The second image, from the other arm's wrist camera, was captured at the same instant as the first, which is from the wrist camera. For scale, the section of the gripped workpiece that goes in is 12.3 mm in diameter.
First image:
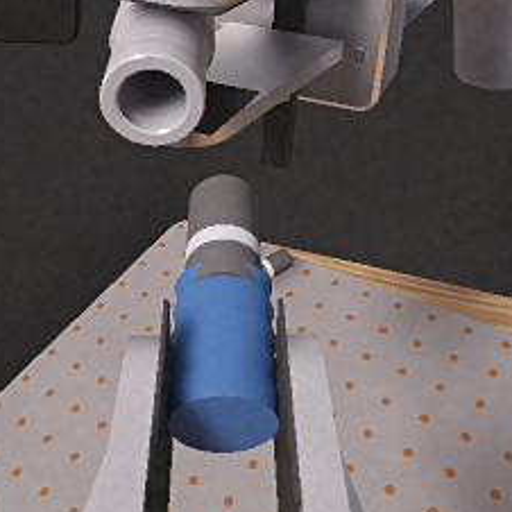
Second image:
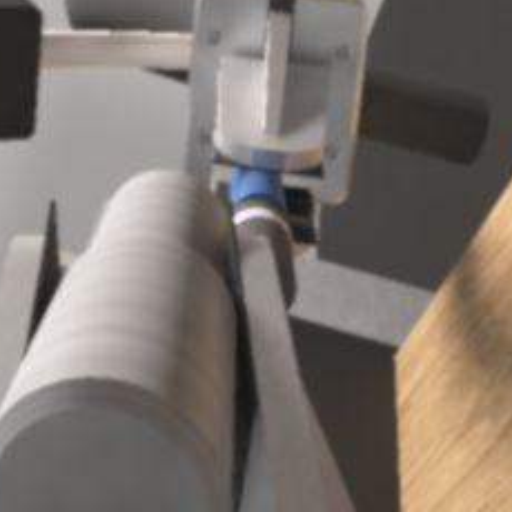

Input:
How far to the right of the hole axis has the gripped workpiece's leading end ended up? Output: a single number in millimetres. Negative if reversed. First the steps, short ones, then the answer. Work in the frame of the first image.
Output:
Leading end at (223, 201), hole at (152, 102)
Gap along the axis ≈ 8.5 mm
Pushed straight in, it lands at (223, 174)
Its miss has a component of 76.8 px right
Scale that way ≈ 5.44 px/mm
Offset = 76.8 / 5.44 = 14.1 mm
So: 14.1
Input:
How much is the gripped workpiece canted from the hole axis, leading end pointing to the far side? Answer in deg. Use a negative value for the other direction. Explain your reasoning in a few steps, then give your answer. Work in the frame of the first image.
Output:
Leading end at (223, 201)
30 mm back along its center line: (223, 330)
If it were straight, that would be at (223, 330)
The difference has a component of 0.0 px to the far side
At about 5.1 px/mm, that's 0.0 / 5.1 = 0.0 mm
Its tail end leans asin(0.0 / 30) = 0° that way
So: 0
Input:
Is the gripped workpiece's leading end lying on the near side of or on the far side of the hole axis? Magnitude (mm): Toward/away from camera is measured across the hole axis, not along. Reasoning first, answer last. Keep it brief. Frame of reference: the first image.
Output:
The first image: leading end at (223, 201), hole at (152, 102)
The second image: leading end at (260, 289), hole at (167, 228)
Let g be the gap along the axis, d the offset away from the first image's camera, and s the offset to the right in the first image
s ≈ 14.1 mm
In the first image it looks 15.3 mm out along the axis: 0.5 g + 0.86 d - 0.09 s = 15.3
In the second image it looks 17.3 mm across the axis (right is positive): 0.97 d + 0.23 s = 17.3
Solving: g = 8.2 mm, d = 14.5 mm
So: Far side, 14.5 mm
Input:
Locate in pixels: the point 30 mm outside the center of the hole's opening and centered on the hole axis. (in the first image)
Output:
(134, 205)
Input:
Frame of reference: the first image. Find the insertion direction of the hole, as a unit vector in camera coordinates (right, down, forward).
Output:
[-0.02, -0.47, 0.88]
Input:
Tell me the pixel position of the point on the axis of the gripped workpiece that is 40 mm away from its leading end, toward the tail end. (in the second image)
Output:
(256, 190)
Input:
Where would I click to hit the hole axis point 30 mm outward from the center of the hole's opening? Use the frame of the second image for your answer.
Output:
(184, 157)
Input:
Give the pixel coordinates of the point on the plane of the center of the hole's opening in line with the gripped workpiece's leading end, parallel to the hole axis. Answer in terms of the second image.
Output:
(260, 319)
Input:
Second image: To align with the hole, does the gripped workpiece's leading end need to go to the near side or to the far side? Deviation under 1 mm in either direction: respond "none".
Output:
Near side
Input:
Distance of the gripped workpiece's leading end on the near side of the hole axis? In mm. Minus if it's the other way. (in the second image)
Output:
-12.8
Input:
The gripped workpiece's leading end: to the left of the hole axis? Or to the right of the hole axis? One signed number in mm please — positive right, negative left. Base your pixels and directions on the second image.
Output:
15.5
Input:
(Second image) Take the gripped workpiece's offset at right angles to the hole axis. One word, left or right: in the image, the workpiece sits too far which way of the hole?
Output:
right
